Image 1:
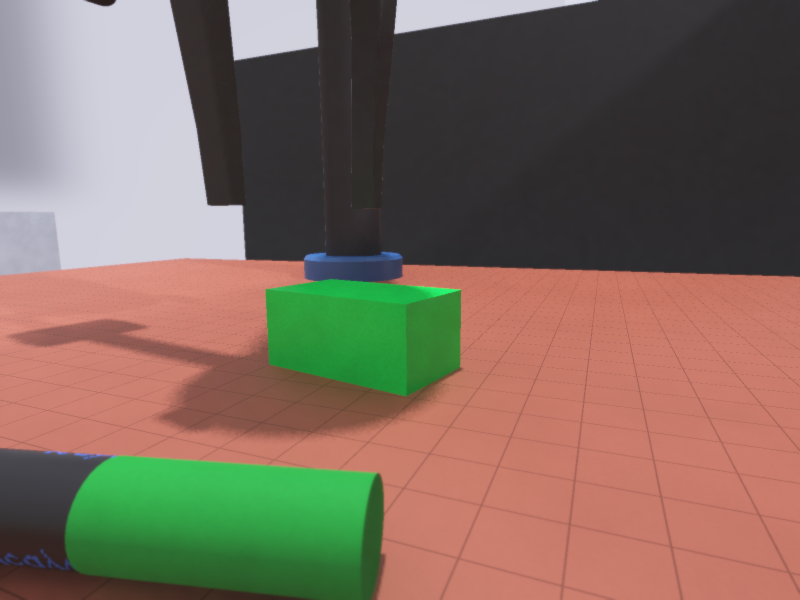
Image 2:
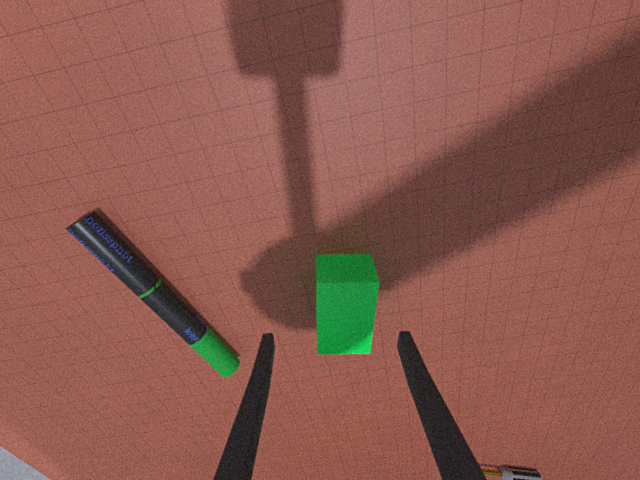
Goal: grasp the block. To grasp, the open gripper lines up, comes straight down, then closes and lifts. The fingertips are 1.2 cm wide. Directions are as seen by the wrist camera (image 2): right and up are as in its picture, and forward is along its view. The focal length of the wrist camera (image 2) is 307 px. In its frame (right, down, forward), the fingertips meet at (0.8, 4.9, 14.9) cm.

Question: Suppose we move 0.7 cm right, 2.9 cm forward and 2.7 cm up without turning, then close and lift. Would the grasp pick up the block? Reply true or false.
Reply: true
